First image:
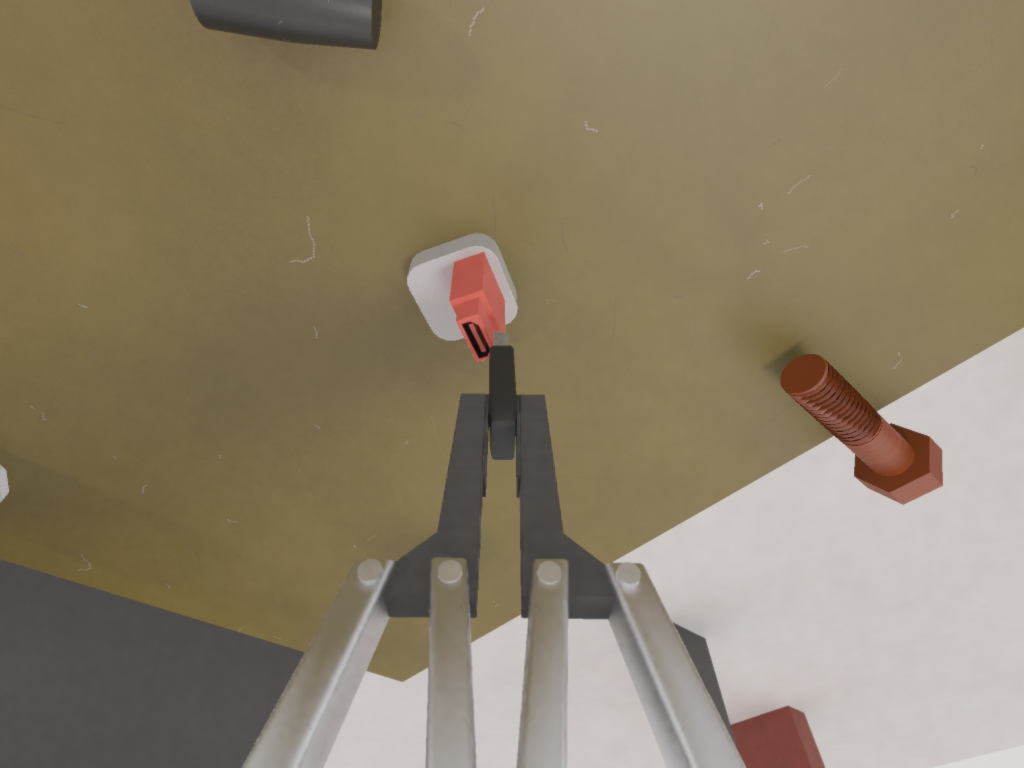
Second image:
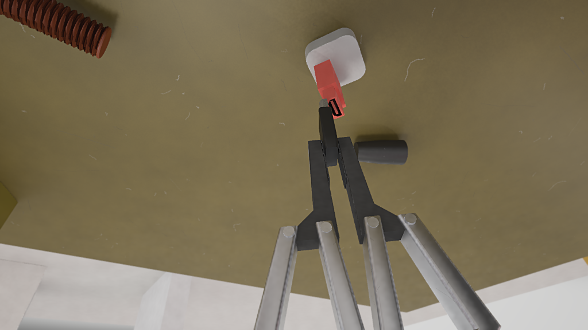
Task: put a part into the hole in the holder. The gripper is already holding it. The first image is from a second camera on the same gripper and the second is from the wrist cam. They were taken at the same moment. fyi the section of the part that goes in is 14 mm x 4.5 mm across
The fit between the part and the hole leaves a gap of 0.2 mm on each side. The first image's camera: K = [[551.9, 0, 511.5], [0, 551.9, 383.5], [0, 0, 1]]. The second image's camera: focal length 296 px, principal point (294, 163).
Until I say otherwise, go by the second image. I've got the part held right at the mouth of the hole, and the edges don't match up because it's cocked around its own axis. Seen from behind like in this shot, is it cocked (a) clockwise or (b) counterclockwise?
a
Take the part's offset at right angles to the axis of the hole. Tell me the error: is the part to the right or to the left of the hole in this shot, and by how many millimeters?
To the left, 6.7 millimeters
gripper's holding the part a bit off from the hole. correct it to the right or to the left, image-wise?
to the right
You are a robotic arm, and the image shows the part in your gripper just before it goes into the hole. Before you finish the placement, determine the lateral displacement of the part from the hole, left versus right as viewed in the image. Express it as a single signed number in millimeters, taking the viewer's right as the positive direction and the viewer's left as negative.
-6.7 mm
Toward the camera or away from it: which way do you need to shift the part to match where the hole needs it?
Away
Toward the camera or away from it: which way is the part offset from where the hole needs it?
Toward
